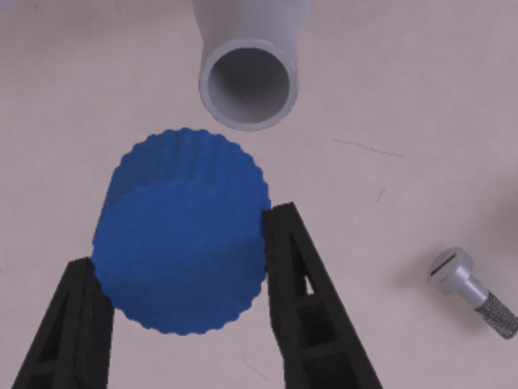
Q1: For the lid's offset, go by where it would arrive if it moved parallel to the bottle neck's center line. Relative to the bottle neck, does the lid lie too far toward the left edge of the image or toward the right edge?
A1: It lies too far toward the left edge.

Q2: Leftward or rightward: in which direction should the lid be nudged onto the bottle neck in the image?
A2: Rightward

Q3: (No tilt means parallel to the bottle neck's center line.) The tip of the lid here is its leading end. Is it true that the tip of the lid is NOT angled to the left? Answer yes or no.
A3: yes

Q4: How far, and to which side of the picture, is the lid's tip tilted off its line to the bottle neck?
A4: 2° to the right

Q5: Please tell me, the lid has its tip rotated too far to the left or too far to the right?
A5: Too far to the right.

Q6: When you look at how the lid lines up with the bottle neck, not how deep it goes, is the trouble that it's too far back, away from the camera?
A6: Yes
